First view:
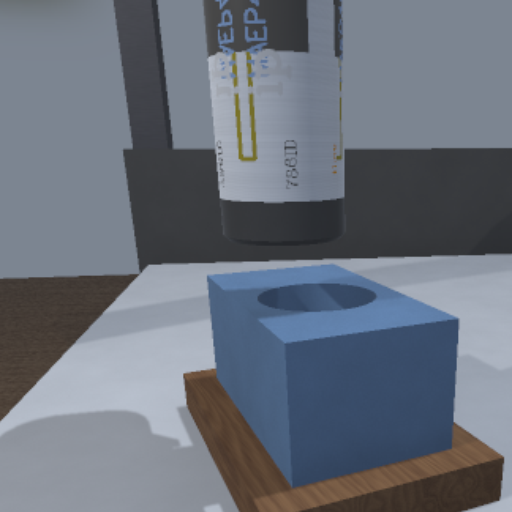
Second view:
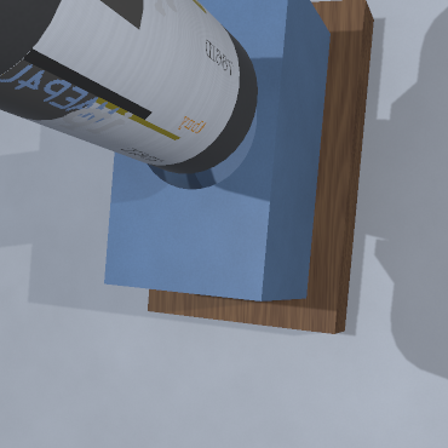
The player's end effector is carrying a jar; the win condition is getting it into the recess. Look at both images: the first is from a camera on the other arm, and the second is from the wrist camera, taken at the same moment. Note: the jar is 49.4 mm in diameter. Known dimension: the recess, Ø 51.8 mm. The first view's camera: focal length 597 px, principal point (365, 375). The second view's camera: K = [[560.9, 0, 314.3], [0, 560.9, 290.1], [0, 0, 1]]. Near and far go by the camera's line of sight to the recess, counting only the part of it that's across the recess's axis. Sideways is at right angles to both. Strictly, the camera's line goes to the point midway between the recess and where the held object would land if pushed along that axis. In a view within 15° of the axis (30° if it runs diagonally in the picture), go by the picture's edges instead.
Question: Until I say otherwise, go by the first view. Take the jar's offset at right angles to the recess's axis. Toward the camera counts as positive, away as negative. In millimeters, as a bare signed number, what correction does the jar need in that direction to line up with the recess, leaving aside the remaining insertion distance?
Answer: -4.3
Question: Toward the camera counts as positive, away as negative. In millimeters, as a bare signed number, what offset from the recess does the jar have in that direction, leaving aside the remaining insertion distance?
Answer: 4.3
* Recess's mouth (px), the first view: (317, 296)
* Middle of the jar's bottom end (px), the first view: (285, 237)
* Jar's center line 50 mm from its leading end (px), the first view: (278, 104)
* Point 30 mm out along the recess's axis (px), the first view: (315, 225)
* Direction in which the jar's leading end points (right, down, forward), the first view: [0.00, 0.93, 0.36]
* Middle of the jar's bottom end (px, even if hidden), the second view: (191, 101)
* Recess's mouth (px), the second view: (194, 122)
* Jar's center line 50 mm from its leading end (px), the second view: (92, 38)
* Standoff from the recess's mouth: 26.2 mm
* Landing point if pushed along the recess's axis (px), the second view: (226, 123)
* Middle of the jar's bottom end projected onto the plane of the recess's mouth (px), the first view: (288, 299)
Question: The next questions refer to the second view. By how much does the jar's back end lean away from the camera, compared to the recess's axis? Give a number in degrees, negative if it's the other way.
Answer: 0.0
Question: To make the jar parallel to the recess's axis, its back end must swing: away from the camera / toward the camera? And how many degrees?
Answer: 0.0 degrees
